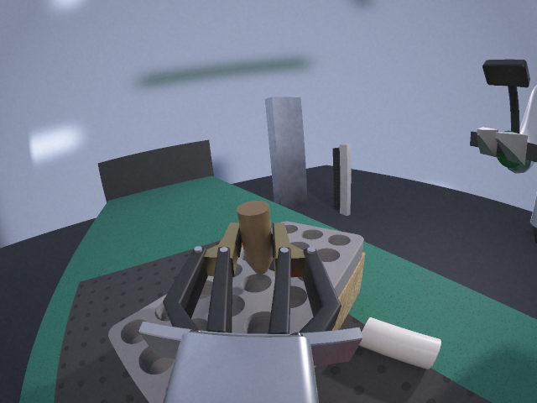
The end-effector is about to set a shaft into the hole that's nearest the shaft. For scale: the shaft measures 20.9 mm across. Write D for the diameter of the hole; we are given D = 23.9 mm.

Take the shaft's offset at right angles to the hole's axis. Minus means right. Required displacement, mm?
5.0 mm
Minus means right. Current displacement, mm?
-5.0 mm
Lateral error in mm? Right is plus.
5.0 mm
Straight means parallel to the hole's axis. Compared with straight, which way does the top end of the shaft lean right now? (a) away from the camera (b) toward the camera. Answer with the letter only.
b
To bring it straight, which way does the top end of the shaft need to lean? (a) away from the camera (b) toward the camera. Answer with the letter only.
a
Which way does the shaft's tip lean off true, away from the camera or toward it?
Away
